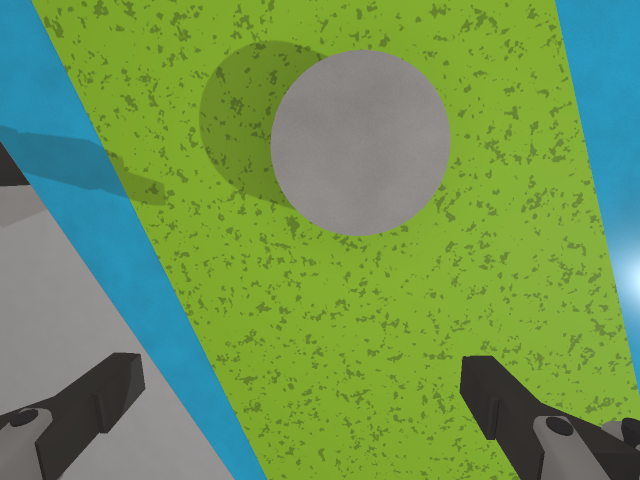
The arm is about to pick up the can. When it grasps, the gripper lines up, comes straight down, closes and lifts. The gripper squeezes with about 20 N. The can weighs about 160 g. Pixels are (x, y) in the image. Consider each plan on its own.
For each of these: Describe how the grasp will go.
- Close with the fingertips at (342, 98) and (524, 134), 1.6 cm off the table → A finger hits the can on the way in.
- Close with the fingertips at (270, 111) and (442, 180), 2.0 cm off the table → It's held firmly, and lifts cleanly.
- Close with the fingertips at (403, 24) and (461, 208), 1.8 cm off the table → It slips out as the fingers close.
